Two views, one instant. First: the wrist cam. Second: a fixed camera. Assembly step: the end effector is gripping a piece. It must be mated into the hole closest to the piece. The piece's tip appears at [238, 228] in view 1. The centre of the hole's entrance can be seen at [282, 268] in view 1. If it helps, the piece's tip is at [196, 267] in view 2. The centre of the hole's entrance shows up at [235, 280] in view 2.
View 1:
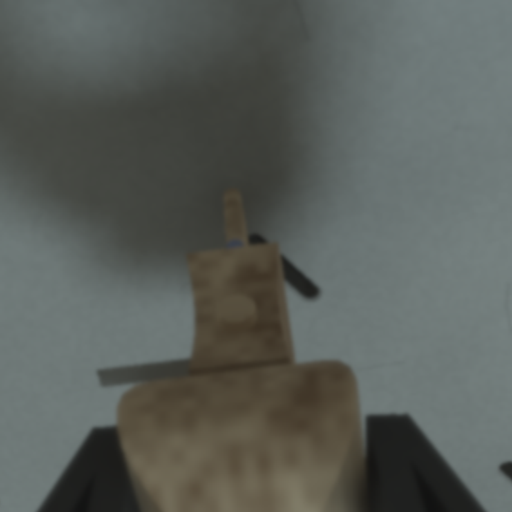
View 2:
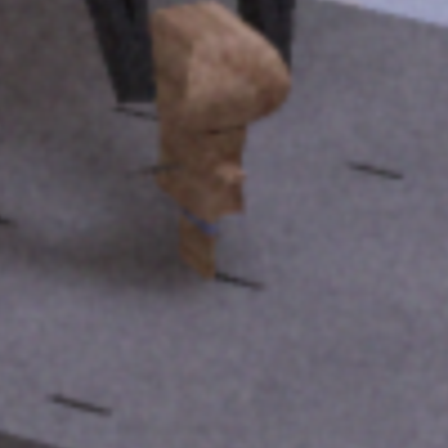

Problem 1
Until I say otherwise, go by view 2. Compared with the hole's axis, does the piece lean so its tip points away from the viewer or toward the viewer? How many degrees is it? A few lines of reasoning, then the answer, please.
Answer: Tip at [196, 267]
30 mm back along its center line: [202, 93]
If it were straight, that would be at [199, 94]
The difference has a component of 0.5 px away from the viewer
At about 2.6 px/mm, that's 0.5 / 2.6 = 0.2 mm
Its rear end leans asin(0.2 / 30) = 0° that way
Final answer: 0 degrees

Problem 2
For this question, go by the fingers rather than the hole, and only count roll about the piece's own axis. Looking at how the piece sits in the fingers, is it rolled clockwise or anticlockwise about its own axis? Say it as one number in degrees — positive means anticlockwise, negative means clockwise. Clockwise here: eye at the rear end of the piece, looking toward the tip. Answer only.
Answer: 5

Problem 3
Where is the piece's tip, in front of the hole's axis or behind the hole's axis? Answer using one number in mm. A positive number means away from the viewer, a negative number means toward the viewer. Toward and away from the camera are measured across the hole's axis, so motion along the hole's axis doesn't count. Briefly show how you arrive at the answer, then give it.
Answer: View 2: tip at [196, 267], hole at [235, 280]
View 1: tip at [238, 228], hole at [282, 268]
Let g be the gap along the axis, d the offset away from view 2's camera, and s the offset to the right in view 2
s ≈ -6.1 mm
In view 2 it looks 1.9 mm out along the axis: 0.9 g + 0.44 d = 1.9
In view 1 it looks -4.2 mm out along the axis: 0.65 g - 0.69 d + 0.32 s = -4.2
Solving: g = 0.4 mm, d = 3.6 mm
Final answer: 3.6

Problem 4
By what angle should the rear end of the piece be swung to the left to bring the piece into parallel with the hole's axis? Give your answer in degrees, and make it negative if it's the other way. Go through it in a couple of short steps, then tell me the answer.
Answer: Tip at [196, 267]
30 mm back along its center line: [202, 93]
If it were straight, that would be at [199, 94]
The difference has a component of 3.1 px to the right
At about 6.47 px/mm, that's 3.1 / 6.47 = 0.5 mm
Its rear end leans asin(0.5 / 30) = 1° that way, so its tip points to the left
Final answer: 1

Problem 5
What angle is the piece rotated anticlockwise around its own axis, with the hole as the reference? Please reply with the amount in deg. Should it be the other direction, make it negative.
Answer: -34

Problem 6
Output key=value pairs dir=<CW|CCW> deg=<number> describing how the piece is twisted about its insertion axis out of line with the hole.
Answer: dir=CW deg=34

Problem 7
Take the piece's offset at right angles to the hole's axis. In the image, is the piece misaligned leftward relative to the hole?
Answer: Yes
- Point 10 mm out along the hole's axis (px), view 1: [287, 337]
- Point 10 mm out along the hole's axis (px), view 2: [236, 222]
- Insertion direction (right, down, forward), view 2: [-0.06, 0.90, 0.44]
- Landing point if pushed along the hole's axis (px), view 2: [196, 269]
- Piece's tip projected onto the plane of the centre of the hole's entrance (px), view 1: [237, 226]
